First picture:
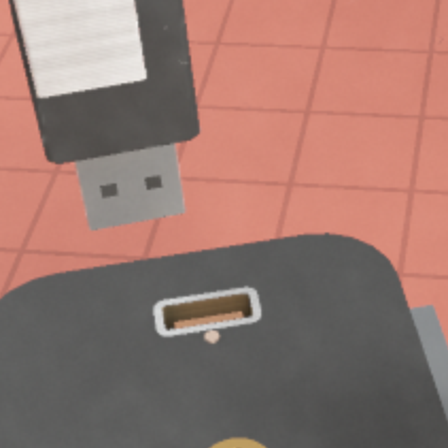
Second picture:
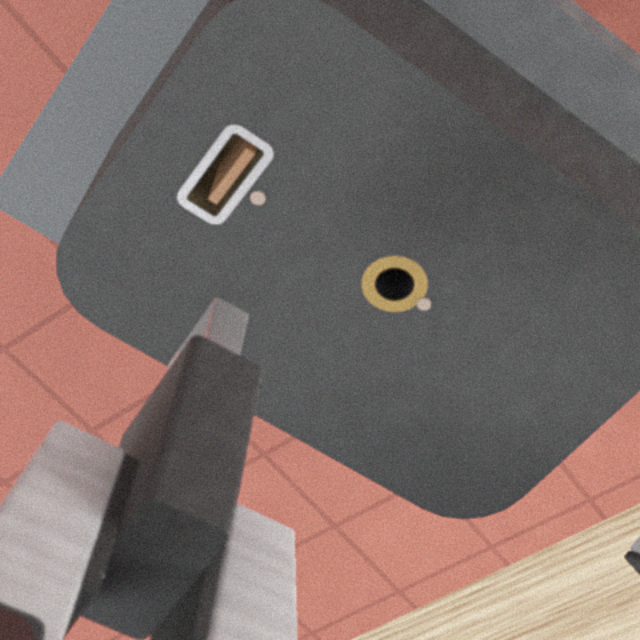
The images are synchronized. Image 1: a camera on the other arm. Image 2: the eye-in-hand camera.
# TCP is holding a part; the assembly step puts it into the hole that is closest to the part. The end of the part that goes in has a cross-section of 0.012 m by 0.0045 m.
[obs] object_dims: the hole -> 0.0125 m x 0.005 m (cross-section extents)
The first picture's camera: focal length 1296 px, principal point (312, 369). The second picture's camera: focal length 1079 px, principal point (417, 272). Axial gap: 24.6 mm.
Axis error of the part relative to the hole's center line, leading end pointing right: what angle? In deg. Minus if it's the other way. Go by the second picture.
0
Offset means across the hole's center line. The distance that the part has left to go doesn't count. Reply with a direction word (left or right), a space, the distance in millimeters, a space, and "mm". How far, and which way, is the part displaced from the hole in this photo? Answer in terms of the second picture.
right 4 mm
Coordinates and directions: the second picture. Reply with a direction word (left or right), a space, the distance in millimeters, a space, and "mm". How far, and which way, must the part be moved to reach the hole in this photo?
left 4 mm
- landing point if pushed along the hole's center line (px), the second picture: (235, 236)
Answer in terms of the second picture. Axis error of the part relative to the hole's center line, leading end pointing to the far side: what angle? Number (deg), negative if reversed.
0
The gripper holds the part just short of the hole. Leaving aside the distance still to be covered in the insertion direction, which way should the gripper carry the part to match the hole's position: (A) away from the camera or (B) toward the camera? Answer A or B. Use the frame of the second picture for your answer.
B
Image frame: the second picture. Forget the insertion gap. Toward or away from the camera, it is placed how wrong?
Too far away from the camera
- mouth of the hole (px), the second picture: (224, 175)
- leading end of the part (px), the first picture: (135, 212)
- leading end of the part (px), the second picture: (208, 339)
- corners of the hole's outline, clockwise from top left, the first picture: (161, 306), (248, 292), (254, 316), (165, 331)
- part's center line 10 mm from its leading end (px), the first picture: (123, 145)
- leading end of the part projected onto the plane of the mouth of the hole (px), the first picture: (161, 351)
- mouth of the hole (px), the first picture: (207, 311)
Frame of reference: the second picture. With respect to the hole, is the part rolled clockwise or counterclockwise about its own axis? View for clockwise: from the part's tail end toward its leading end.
counterclockwise
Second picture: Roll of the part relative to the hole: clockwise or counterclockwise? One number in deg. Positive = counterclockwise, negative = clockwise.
+3
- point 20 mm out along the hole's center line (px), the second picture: (200, 251)
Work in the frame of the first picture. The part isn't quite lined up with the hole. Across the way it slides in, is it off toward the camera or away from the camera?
toward
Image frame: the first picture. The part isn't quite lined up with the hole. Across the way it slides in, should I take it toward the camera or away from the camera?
away
